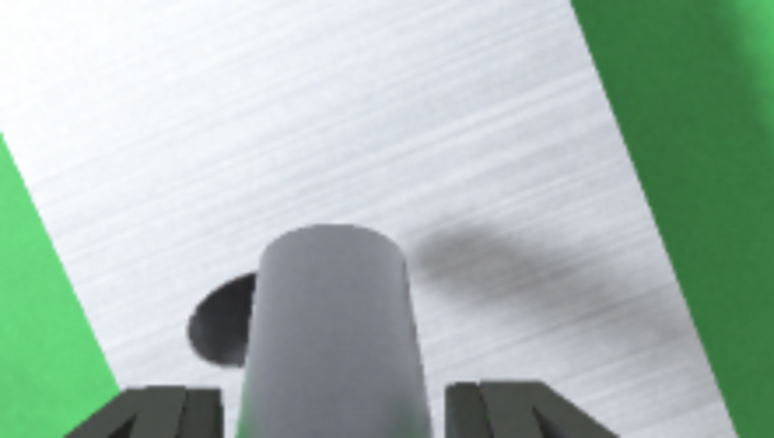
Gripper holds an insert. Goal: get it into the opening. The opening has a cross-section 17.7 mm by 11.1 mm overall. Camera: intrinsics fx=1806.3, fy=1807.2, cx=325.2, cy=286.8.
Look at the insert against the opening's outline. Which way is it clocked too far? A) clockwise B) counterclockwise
A
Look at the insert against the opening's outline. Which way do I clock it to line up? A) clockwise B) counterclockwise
B
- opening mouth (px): x=257, y=319
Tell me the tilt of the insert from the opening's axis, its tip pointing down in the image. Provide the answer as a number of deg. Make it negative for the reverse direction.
-1
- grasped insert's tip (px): x=331, y=263
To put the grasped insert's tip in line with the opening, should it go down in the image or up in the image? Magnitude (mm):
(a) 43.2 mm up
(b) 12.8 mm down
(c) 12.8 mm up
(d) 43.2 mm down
b
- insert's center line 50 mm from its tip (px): x=334, y=426
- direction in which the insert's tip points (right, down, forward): [0.00, -0.27, 0.96]
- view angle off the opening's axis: 17°
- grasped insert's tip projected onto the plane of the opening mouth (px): x=346, y=216
